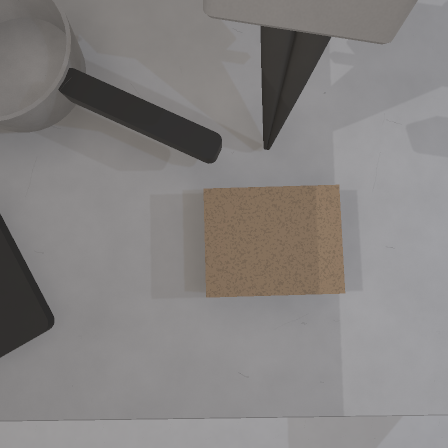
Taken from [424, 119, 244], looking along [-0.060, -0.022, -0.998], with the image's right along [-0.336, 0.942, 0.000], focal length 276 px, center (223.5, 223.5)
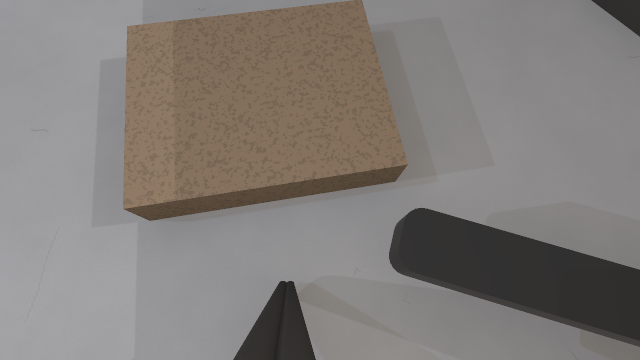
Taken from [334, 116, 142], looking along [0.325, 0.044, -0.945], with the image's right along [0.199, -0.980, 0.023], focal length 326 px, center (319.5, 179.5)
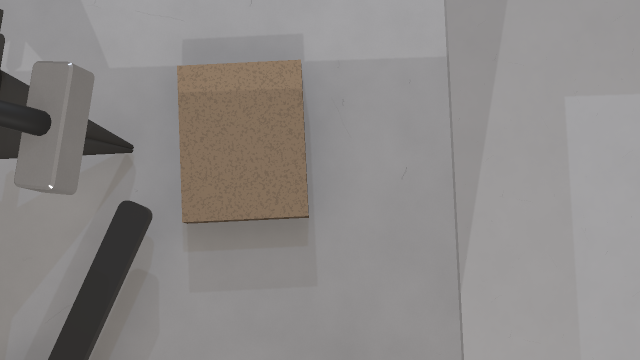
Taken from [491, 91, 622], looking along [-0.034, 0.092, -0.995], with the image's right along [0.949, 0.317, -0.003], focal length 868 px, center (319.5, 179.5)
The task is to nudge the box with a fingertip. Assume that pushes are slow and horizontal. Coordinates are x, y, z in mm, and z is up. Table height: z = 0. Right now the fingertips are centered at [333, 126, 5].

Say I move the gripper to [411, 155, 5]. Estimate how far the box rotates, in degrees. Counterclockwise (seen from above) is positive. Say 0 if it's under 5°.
0
